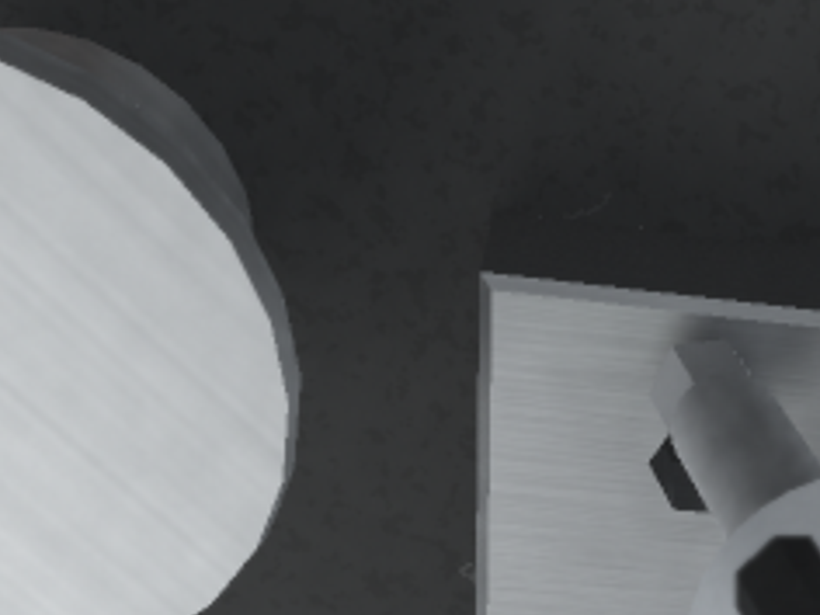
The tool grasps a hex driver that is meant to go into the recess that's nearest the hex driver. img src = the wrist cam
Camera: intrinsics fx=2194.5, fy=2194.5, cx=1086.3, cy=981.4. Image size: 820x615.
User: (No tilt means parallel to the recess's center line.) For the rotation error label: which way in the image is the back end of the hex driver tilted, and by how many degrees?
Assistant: Right, 12°
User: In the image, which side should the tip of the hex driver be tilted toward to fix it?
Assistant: Right
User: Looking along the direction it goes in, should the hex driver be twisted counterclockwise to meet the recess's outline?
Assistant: No.
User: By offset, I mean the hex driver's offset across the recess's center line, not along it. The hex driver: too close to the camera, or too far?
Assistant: Too close
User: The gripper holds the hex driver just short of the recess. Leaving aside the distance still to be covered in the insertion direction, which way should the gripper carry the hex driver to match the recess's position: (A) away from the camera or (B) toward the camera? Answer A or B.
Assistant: A
